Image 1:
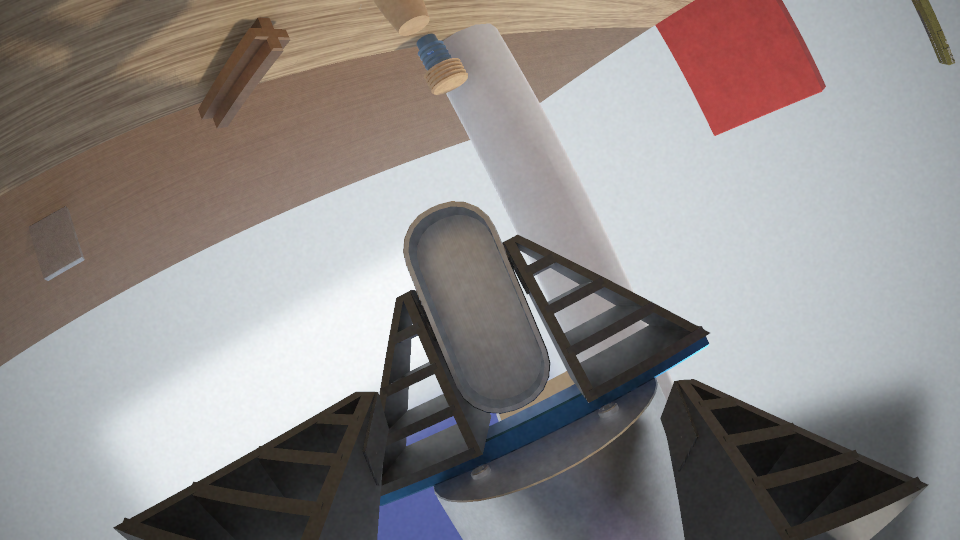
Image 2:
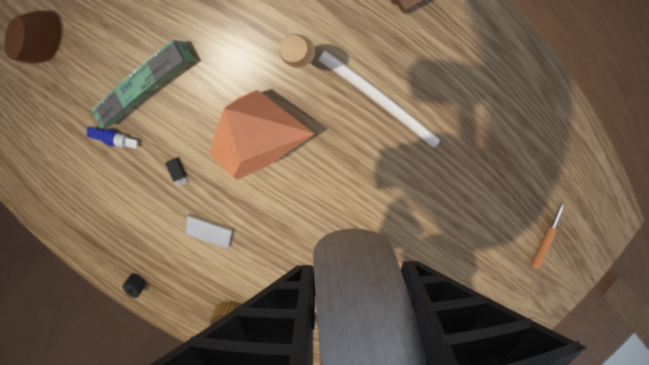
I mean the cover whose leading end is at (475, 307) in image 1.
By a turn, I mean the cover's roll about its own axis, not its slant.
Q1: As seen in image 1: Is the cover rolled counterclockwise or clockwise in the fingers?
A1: clockwise
